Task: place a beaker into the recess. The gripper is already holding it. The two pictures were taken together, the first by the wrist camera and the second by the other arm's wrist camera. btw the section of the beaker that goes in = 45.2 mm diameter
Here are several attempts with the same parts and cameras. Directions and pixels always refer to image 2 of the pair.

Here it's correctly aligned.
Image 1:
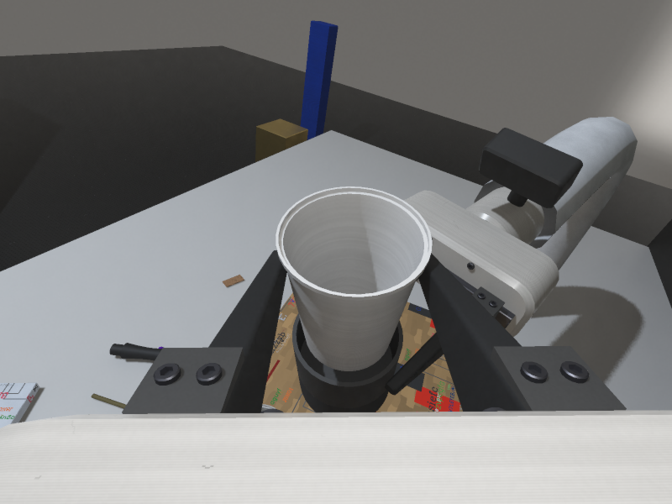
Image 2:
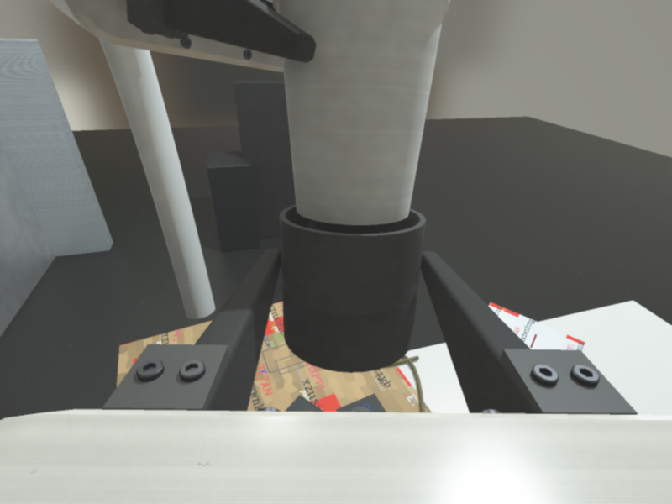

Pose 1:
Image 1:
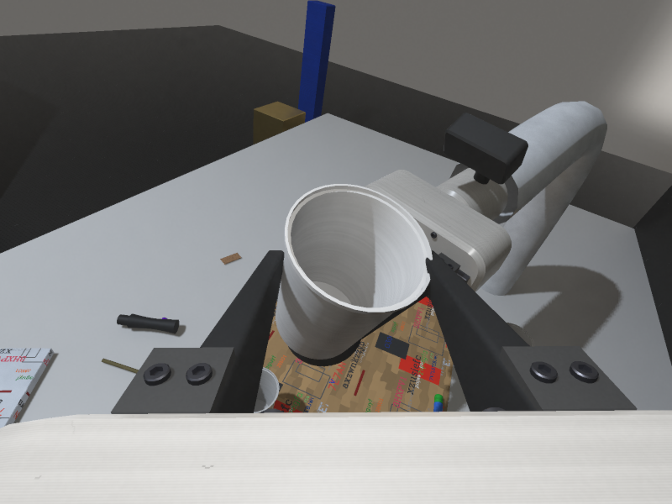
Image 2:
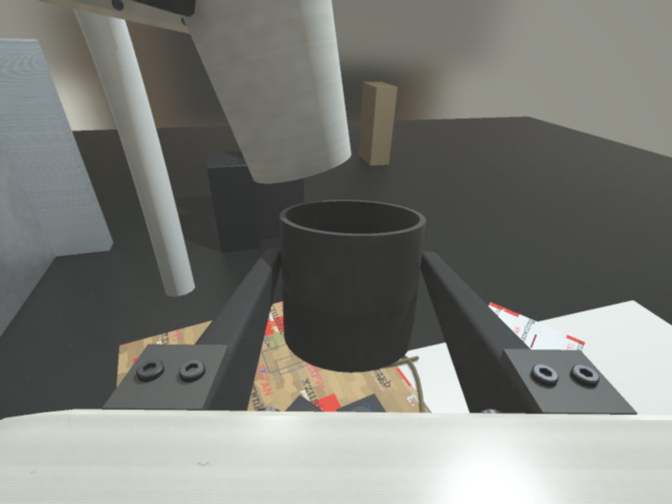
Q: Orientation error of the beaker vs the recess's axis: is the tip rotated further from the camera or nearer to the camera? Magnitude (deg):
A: further, 8.1 deg

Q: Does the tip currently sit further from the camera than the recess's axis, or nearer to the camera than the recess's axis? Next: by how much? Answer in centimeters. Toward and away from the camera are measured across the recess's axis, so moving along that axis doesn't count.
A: further, 2.26 cm
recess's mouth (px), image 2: (352, 214)

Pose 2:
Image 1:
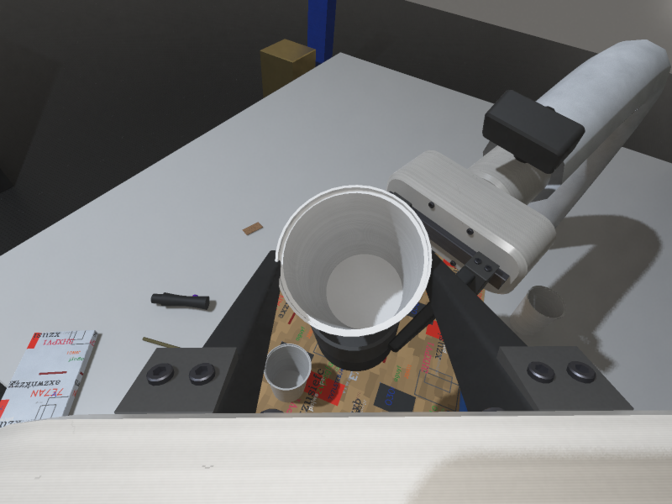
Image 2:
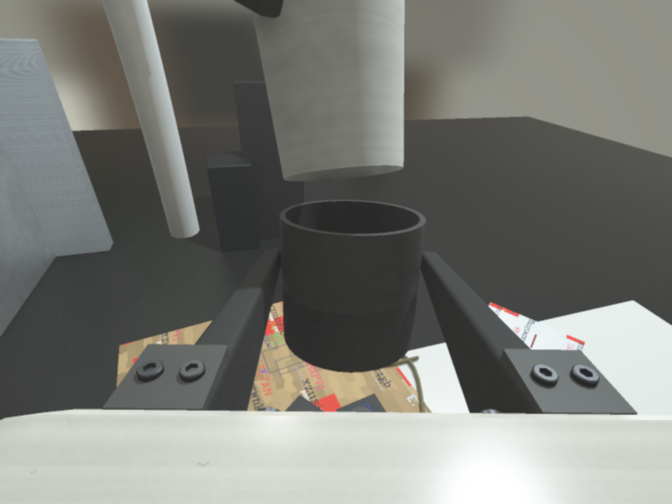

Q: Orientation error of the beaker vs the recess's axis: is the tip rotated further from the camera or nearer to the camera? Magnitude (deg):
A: nearer, 12.4 deg

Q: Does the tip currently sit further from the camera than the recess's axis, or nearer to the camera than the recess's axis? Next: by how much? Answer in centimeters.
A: nearer, 0.45 cm
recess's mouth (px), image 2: (352, 214)

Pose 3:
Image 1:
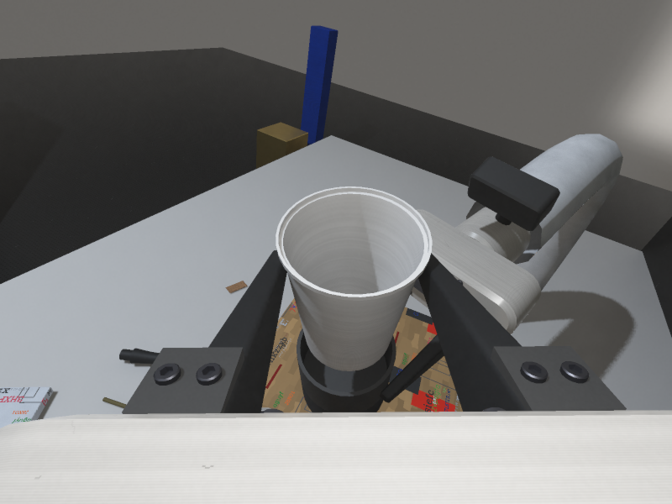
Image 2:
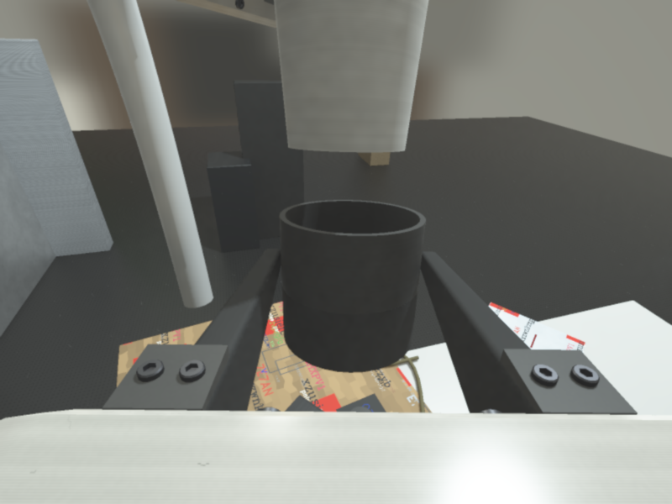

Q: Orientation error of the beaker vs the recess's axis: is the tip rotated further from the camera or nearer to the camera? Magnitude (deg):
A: nearer, 0.1 deg

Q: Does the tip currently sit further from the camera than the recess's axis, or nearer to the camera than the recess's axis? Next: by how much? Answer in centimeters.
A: further, 0.28 cm
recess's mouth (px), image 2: (352, 214)

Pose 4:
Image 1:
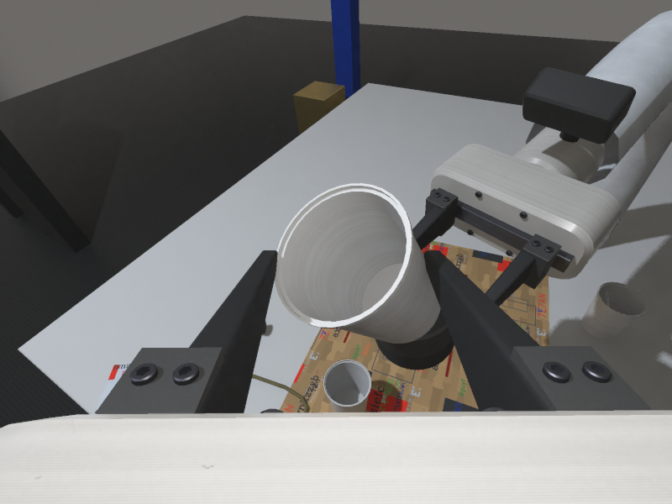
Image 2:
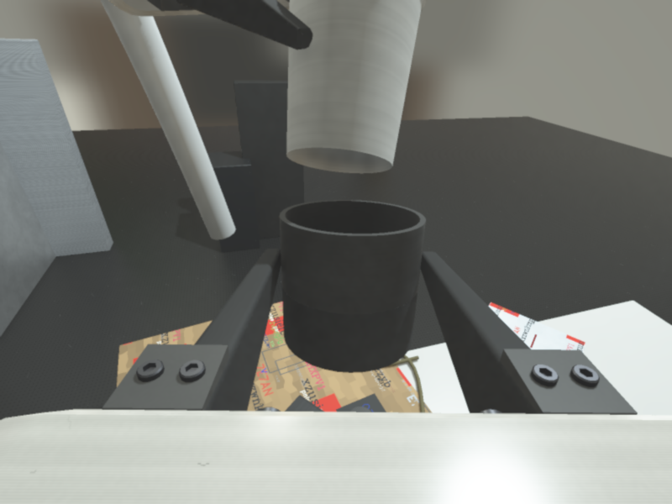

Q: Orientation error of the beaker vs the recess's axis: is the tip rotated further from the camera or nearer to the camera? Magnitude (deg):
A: nearer, 17.6 deg

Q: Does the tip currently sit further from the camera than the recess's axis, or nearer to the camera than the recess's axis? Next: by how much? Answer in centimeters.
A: further, 1.42 cm
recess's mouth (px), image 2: (352, 214)
